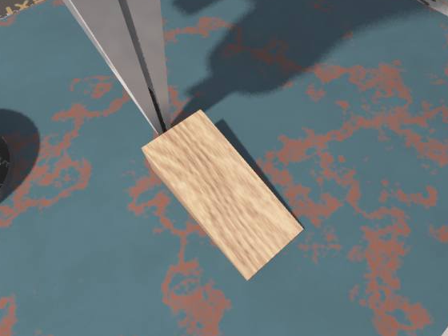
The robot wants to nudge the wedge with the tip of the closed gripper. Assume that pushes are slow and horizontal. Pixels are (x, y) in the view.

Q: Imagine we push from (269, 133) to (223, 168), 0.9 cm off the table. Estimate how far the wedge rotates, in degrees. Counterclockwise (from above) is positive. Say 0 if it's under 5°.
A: 0
